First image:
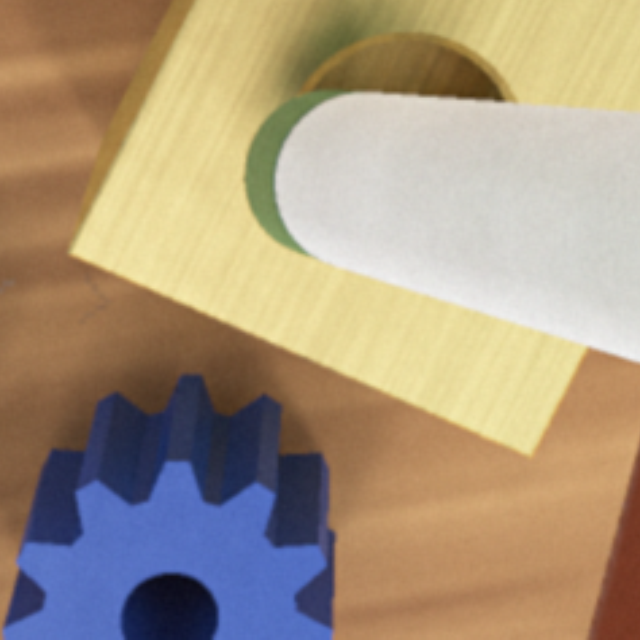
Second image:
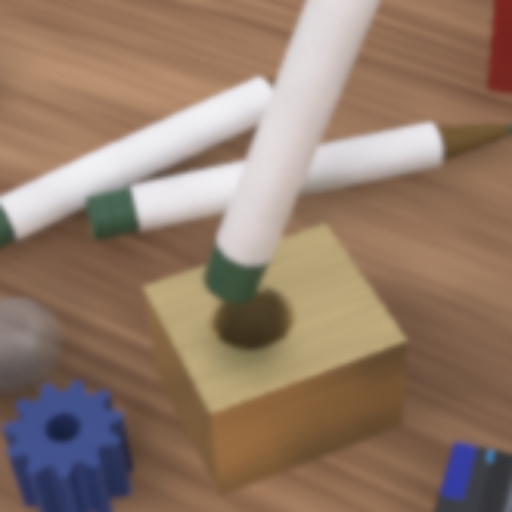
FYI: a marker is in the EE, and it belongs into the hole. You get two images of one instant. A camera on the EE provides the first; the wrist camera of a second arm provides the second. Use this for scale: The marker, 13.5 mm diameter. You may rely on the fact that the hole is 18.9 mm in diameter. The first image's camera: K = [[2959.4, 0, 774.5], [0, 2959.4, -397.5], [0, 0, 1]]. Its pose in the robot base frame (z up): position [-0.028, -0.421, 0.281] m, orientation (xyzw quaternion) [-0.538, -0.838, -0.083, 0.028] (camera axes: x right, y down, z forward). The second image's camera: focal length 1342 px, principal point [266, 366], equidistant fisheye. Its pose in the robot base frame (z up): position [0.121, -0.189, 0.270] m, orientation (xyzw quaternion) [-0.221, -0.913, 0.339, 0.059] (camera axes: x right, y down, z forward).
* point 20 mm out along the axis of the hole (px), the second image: [247, 258]
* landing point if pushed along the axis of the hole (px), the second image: [230, 304]
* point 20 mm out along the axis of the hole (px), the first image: [408, 225]
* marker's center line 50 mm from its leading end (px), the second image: [293, 124]
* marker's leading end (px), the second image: [229, 285]
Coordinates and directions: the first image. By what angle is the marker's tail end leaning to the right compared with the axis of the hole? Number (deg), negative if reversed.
13
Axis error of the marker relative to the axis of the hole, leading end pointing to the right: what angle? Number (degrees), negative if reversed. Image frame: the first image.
-13
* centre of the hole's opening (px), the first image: [405, 150]
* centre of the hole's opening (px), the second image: [251, 317]
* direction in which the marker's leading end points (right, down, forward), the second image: [-0.29, 0.65, 0.71]
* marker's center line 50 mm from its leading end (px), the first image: [486, 204]
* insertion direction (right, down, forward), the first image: [-0.14, -0.11, 0.98]
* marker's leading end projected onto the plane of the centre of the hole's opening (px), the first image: [323, 149]
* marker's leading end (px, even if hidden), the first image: [322, 172]
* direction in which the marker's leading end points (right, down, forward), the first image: [-0.36, 0.14, 0.92]
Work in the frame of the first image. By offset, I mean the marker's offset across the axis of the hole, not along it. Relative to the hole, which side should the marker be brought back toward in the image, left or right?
Right
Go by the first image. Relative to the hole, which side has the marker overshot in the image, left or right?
Left
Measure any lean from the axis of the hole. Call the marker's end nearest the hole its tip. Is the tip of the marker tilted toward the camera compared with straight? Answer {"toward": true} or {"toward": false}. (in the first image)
{"toward": false}
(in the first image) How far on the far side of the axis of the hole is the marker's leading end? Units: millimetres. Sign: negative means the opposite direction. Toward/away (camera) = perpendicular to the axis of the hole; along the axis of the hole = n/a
-0.2
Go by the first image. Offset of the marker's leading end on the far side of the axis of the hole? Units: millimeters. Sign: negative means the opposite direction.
-0.2
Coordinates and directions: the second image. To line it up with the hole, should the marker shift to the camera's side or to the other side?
the camera's side
